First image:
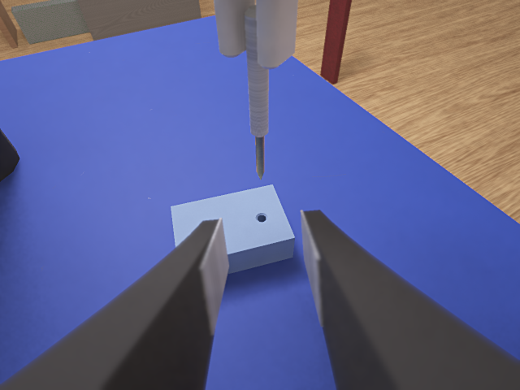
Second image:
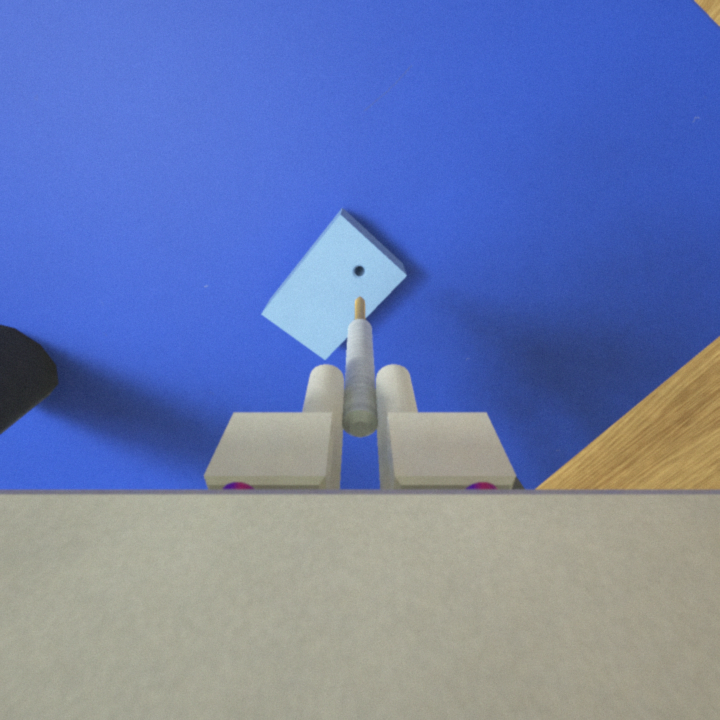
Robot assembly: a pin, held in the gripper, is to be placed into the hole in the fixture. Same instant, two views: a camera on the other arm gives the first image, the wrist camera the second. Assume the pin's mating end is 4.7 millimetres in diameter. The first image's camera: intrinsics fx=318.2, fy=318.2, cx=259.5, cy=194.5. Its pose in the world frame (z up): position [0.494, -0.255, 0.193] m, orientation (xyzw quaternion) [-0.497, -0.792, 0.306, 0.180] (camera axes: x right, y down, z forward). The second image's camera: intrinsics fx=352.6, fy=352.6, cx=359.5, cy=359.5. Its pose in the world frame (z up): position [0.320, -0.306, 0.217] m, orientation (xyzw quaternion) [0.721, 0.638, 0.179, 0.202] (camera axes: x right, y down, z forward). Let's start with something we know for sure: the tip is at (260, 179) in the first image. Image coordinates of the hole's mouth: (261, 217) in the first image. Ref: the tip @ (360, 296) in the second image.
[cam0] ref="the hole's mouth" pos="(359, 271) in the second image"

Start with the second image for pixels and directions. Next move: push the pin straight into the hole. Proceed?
Yes. It's lined up and straight, so guide it straight in.
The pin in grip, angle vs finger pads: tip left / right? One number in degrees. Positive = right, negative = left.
0
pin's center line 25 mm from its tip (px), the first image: (259, 145)
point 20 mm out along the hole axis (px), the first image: (261, 197)
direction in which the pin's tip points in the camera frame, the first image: [0.02, 0.66, 0.75]
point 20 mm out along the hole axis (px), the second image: (359, 283)
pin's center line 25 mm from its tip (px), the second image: (360, 319)
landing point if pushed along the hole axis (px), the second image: (360, 272)
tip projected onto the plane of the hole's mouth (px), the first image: (261, 218)
